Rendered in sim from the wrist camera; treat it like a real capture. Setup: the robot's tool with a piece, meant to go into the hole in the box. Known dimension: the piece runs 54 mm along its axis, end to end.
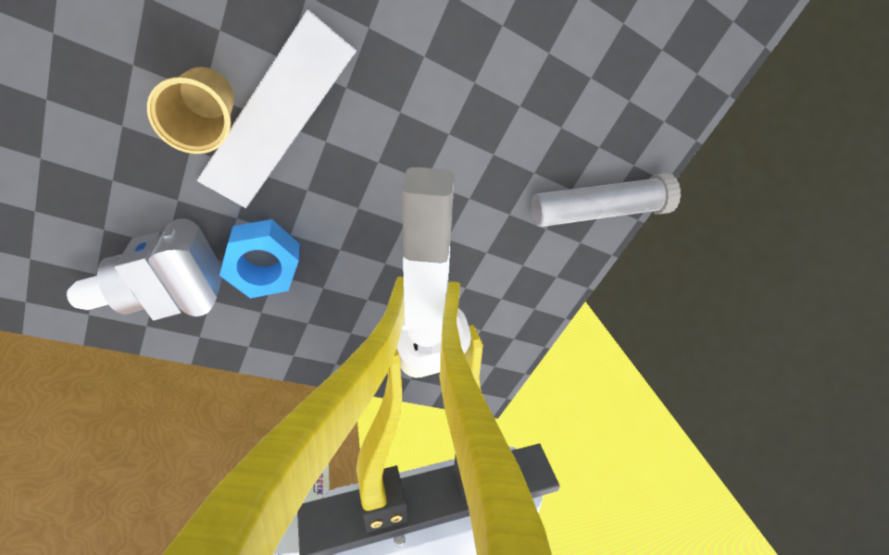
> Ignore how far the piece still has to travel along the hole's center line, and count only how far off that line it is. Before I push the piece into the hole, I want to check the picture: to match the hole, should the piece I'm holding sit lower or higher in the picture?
higher
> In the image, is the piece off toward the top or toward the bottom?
Bottom
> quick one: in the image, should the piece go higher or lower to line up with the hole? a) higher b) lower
a
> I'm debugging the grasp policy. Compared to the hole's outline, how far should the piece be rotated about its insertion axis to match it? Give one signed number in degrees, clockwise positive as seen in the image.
-22°
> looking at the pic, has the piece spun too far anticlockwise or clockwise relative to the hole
clockwise
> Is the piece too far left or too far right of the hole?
right
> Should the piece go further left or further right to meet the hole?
left
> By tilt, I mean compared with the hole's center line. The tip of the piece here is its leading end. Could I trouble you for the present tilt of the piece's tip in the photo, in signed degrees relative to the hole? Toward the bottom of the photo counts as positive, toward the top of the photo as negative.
+27°
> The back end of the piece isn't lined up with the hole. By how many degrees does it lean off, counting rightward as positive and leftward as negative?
-2°
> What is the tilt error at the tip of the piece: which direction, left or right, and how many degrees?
Right, 2°
